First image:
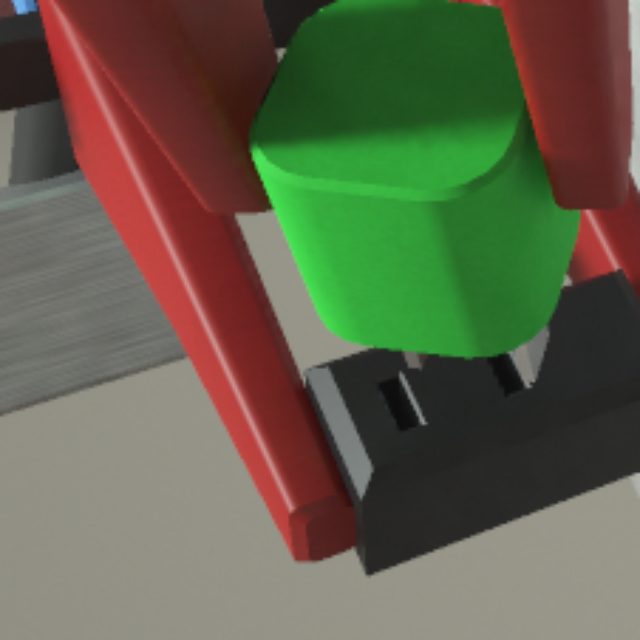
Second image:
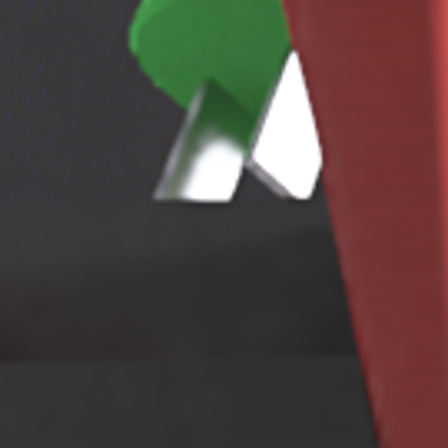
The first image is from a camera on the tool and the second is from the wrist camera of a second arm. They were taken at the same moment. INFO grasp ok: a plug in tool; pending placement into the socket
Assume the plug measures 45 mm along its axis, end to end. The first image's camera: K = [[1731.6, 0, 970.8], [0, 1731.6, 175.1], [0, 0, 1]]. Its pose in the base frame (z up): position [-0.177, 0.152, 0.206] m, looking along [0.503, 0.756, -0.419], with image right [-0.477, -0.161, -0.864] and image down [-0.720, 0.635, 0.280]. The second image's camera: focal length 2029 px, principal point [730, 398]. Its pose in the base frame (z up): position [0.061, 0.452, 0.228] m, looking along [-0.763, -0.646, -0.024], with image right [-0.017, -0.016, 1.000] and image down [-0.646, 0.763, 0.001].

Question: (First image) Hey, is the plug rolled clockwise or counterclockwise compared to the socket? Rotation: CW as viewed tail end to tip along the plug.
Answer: clockwise
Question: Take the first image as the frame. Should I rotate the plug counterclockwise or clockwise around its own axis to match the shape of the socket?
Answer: counterclockwise
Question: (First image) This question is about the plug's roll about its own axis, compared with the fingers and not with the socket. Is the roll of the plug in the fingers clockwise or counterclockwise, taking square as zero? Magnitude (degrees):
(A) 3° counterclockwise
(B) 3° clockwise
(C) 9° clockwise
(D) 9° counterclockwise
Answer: C
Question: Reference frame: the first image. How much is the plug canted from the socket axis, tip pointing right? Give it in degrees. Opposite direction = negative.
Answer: 10
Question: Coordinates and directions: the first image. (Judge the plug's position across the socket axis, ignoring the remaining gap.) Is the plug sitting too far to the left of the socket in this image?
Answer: No
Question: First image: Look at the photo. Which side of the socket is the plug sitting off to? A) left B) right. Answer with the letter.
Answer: B
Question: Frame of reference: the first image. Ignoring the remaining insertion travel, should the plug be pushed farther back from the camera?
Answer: Yes.
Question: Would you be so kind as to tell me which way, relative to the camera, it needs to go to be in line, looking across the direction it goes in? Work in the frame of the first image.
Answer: Away from the camera
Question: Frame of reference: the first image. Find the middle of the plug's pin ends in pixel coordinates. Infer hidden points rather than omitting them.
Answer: [480, 353]
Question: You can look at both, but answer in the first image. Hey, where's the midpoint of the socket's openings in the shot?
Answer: [453, 384]
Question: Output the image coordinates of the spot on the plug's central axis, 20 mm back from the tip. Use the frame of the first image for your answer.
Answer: [448, 247]
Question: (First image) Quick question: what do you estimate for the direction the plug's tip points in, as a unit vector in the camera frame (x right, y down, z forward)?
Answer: [-0.06, 0.63, 0.78]
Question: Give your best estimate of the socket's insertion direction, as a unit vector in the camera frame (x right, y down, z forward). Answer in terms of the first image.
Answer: [-0.22, 0.65, 0.73]
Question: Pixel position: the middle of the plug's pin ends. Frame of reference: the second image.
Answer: [225, 209]
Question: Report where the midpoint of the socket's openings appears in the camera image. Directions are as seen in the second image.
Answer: [221, 263]
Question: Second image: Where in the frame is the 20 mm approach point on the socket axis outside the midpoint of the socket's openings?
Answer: [245, 107]
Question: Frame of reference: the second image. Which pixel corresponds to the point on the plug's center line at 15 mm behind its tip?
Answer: [267, 95]
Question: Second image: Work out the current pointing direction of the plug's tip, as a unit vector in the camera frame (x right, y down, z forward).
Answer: [-0.12, 0.78, -0.62]
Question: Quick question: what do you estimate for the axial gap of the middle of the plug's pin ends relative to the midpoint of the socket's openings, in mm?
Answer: 11
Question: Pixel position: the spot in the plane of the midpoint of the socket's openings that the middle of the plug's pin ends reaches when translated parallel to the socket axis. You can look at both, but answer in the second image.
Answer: [211, 297]
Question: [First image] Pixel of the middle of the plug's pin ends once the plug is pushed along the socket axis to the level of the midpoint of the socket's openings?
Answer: [479, 407]
